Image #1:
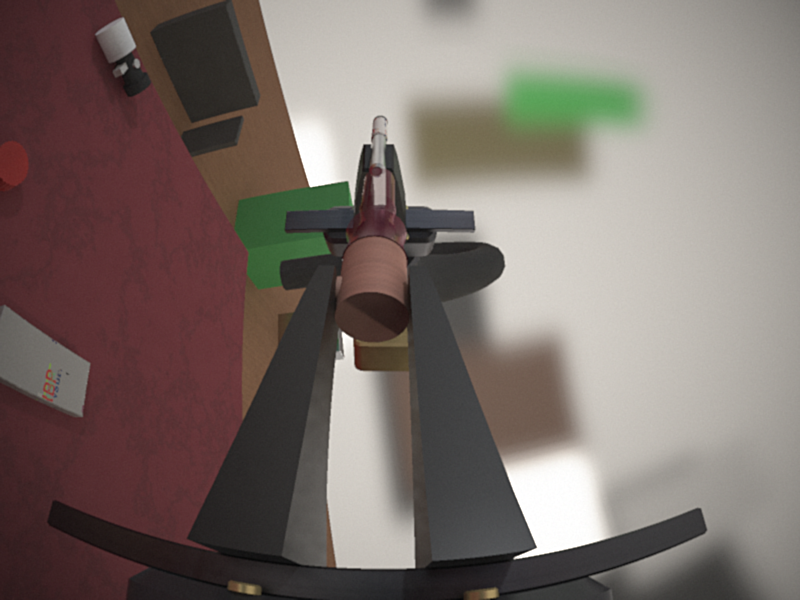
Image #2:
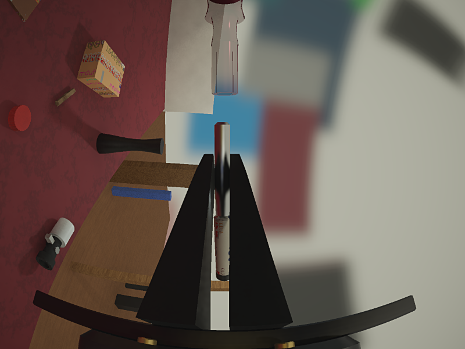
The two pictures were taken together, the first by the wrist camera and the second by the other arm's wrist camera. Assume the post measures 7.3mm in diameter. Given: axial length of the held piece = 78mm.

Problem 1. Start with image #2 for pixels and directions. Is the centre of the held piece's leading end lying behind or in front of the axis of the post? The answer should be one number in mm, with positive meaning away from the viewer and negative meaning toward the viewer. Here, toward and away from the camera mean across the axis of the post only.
1.3
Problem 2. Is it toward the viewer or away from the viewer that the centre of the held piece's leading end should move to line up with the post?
toward
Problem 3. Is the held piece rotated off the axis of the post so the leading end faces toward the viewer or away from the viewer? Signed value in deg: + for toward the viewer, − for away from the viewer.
-1
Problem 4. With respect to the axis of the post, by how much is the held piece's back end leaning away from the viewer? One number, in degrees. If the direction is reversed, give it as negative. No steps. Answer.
-1
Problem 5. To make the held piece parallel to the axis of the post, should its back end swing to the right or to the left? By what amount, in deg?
1 deg right
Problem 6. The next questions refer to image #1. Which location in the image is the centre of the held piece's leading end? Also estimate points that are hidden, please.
[379, 180]
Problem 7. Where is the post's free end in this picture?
[377, 171]
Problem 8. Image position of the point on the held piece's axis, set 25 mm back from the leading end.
[377, 210]
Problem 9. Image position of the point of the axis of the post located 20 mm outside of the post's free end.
[376, 190]
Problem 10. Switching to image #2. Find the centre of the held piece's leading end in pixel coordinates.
[224, 94]
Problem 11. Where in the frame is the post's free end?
[222, 122]
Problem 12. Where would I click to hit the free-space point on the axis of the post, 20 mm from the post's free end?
[222, 80]
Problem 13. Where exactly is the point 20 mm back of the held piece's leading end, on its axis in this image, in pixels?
[224, 54]
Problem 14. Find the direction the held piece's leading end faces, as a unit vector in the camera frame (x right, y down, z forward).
[0.01, 0.98, 0.22]
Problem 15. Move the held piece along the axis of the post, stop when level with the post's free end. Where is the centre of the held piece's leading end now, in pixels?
[224, 122]
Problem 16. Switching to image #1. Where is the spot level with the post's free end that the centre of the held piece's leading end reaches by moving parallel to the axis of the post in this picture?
[379, 168]
